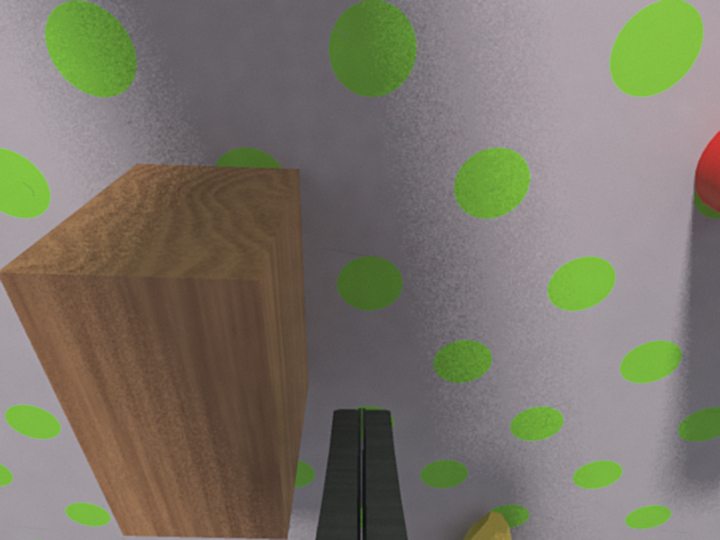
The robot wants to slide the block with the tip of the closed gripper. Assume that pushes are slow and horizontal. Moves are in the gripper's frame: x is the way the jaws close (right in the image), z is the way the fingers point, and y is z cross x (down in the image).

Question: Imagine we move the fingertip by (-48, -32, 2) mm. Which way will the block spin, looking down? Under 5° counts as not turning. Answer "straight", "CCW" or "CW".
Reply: CCW

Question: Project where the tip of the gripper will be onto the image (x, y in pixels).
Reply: (146, 319)

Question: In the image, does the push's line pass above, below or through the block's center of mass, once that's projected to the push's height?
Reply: Above it
